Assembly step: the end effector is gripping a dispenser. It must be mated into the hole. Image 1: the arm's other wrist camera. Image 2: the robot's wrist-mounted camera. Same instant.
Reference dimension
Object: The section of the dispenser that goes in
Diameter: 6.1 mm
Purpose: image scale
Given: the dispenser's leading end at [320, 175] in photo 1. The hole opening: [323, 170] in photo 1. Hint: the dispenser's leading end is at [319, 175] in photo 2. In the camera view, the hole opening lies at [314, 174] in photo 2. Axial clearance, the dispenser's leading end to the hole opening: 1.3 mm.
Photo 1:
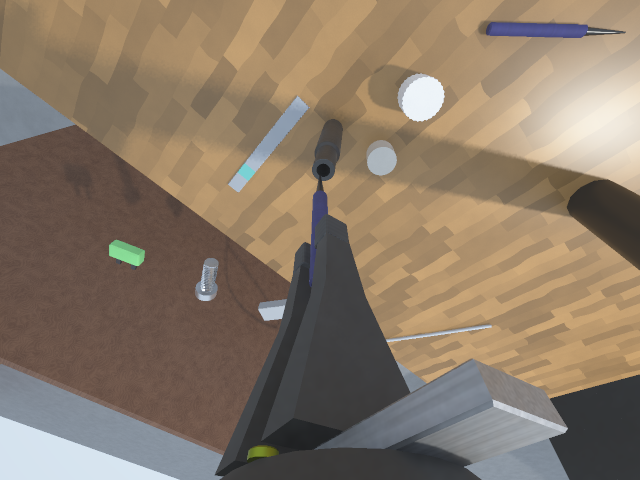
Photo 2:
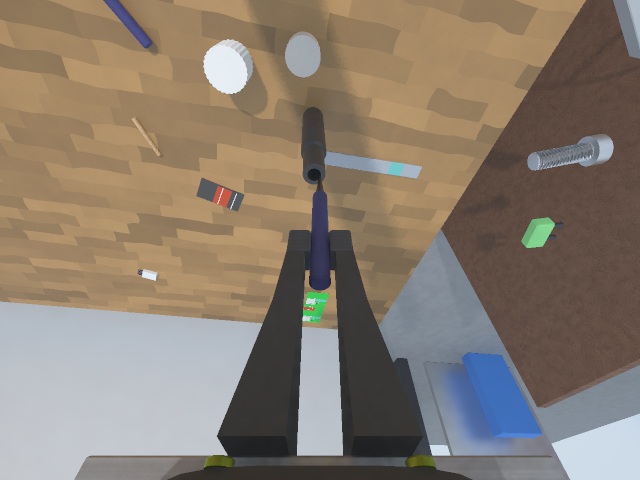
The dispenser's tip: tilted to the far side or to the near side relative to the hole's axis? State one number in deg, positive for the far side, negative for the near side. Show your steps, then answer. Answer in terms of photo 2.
If it were straight, the dispenser would be seen about 29° from end-on
It's seen about 24° from end-on
Its back end leans 29 - 24 = 5° to the near side, so its tip points to the far side
So: +5
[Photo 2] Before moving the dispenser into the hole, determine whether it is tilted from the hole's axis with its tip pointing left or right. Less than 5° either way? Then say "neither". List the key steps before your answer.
Tip at [319, 175]
50 mm back along its center line: [319, 212]
If it were straight, that would be at [322, 219]
The difference has a component of 2.1 px left
At about 1.78 px/mm, that's 2.1 / 1.78 = 1.2 mm
Its back end leans asin(1.2 / 50) = 1° that way, so its tip points right
So: neither
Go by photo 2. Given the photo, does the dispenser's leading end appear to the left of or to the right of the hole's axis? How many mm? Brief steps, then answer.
Tip at [319, 175], hole at [314, 174]
Gap along the axis ≈ 1.3 mm
Pushed straight in, it lands at [319, 174]
Its miss has a component of 5.8 px right
Scale that way ≈ 1.42 px/mm
Offset = 5.8 / 1.42 = 4.1 mm
So: 4.1 mm right
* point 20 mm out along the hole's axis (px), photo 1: [320, 181]
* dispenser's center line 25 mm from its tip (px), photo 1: [320, 192]
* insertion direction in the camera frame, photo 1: [0.10, -0.57, 0.82]
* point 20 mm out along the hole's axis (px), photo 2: [314, 190]
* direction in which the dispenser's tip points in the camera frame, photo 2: [0.00, -0.60, 0.80]
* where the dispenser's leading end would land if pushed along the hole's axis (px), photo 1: [320, 175]
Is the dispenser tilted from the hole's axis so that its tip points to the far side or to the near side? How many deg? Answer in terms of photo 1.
1° to the near side
